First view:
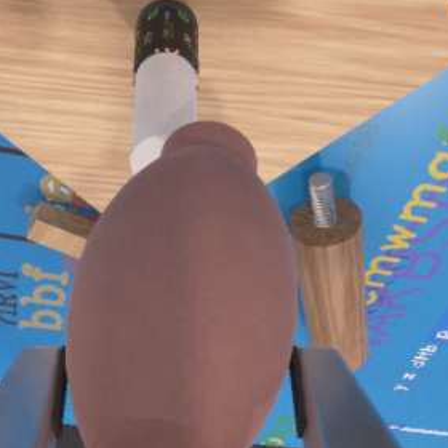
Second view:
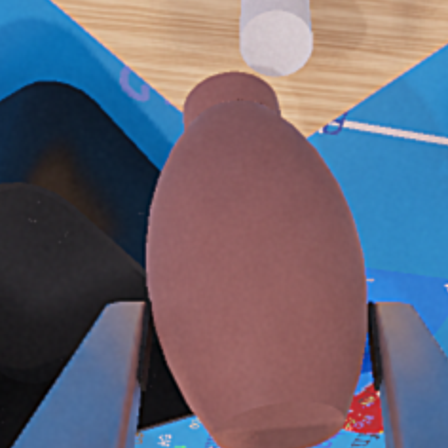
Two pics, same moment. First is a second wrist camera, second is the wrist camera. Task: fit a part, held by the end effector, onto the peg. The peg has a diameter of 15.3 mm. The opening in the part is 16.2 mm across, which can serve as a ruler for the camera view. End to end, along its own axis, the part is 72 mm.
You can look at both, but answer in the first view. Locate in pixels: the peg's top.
(164, 163)

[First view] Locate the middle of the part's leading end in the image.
(208, 164)

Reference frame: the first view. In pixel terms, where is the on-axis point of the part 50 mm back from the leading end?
(177, 343)

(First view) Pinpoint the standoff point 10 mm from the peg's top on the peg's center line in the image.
(163, 192)

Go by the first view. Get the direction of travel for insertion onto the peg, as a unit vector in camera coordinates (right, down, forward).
[0.00, -0.79, 0.62]

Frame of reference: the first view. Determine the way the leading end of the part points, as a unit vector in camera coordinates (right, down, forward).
[0.13, -0.74, 0.66]

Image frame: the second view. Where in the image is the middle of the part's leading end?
(231, 110)

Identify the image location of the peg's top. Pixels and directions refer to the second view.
(276, 45)

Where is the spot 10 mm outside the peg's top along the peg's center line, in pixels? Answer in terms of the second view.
(276, 73)

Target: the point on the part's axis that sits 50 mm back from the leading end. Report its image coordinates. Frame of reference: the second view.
(261, 310)

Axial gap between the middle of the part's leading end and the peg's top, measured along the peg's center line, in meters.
0.0110 m

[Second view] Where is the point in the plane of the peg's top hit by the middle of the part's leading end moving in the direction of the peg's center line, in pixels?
(232, 79)

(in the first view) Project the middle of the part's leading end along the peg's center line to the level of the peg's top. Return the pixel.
(207, 131)

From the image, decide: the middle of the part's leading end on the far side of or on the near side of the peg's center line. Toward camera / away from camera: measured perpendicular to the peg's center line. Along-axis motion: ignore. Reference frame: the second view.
far side

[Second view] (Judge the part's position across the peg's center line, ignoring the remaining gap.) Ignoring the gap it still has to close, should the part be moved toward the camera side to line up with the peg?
Yes

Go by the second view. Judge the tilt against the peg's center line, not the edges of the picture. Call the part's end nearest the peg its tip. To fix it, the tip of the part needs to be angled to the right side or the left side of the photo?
It needs to be angled to the right side.

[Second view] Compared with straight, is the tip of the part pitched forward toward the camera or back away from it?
The tip is pitched forward toward the camera.

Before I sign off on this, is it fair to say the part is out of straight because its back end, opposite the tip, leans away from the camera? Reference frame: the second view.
Yes

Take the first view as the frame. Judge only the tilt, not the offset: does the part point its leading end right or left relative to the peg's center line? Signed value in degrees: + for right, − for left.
+7

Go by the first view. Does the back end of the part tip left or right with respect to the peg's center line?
left
